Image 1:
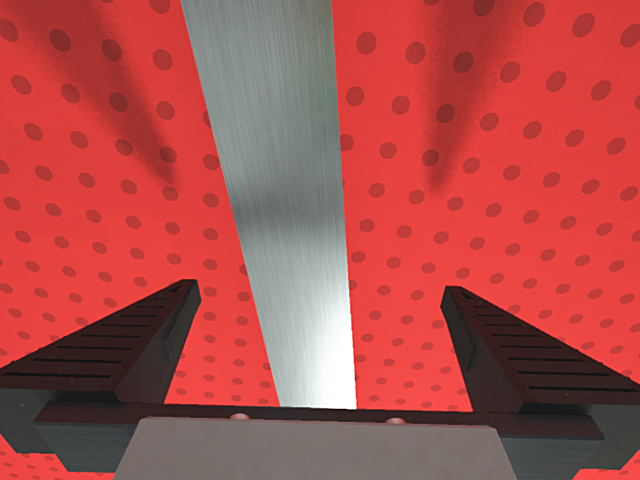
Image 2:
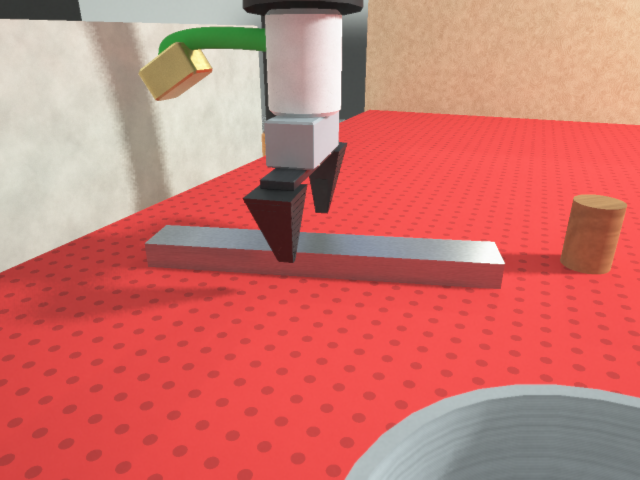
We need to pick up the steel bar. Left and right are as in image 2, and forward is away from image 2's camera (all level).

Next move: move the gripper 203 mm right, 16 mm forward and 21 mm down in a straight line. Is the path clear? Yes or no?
No
